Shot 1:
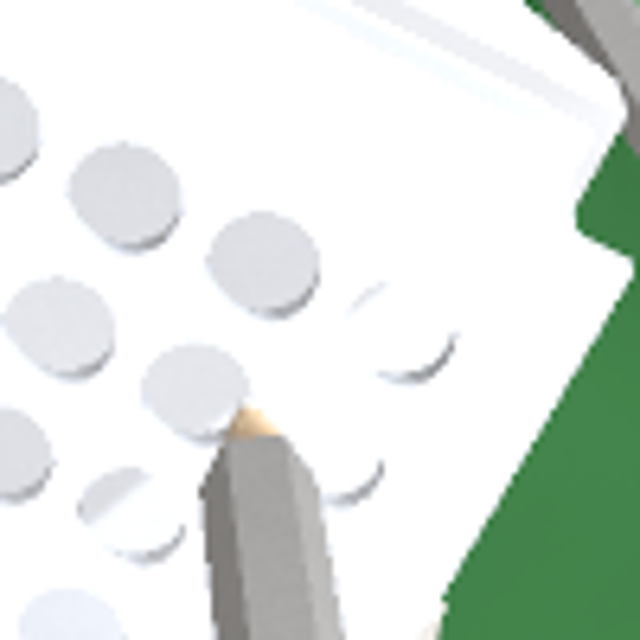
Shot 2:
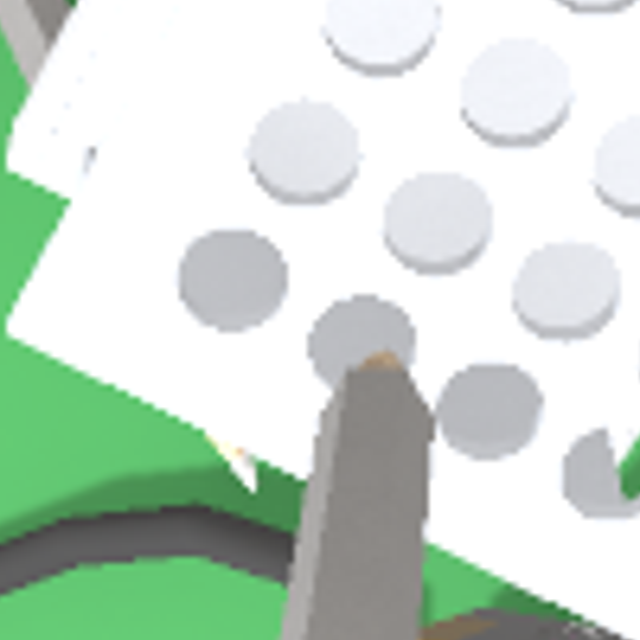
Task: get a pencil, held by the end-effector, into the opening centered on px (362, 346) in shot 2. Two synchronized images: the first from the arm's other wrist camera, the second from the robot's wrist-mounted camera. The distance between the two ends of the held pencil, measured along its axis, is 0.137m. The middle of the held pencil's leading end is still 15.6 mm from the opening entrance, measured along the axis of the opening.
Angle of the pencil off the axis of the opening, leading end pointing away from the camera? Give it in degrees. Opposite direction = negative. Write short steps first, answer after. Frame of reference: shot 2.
Leading end at [385, 350]
50 mm back along its center line: [354, 595]
If it were straight, that would be at [408, 636]
The difference has a component of 43.0 px toward the camera
At about 12.07 px/mm, that's 43.0 / 12.07 = 3.6 mm
Its back end leans asin(3.6 / 50) = 4° that way, so its leading end points away from the camera
So: 4

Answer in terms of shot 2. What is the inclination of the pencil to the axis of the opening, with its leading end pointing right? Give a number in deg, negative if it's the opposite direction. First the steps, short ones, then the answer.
Leading end at [385, 350]
50 mm back along its center line: [354, 595]
If it were straight, that would be at [408, 636]
The difference has a component of 51.4 px left
At about 13.86 px/mm, that's 51.4 / 13.86 = 3.7 mm
Its back end leans asin(3.7 / 50) = 4° that way, so its leading end points right
So: 4

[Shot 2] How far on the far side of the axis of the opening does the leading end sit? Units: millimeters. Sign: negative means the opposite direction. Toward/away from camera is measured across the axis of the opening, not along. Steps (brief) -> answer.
Shot 2: leading end at [385, 350], opening at [362, 346]
Shot 1: leading end at [246, 402], opening at [263, 267]
Let g be the gap along the axis, d the offset away from shot 2's camera, and s the offset to the right in shot 2
s ≈ 2.0 mm
In shot 2 it looks 0.5 mm out along the axis: 0.41 g + 0.91 d - 0.01 s = 0.5
In shot 1 it looks 11.4 mm out along the axis: 0.33 g - 0.93 d + 0.16 s = 11.4
Solving: g = 15.5 mm, d = -6.4 mm
So: -6.4

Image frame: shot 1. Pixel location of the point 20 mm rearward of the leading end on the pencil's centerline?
[261, 509]

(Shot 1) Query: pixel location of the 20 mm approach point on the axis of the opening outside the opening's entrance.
[259, 347]

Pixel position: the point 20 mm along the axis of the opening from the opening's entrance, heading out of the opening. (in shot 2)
[369, 441]

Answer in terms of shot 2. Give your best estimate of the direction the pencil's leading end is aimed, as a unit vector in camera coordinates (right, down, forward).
[0.08, -0.49, 0.87]

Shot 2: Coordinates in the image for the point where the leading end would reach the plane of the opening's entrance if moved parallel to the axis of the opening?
[379, 279]

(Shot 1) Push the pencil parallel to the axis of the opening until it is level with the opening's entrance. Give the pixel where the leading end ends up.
[250, 338]

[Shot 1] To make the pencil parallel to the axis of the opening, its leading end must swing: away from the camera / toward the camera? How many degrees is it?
3 degrees away

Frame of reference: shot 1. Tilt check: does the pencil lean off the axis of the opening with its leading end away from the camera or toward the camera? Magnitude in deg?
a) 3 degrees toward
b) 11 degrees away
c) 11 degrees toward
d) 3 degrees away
a
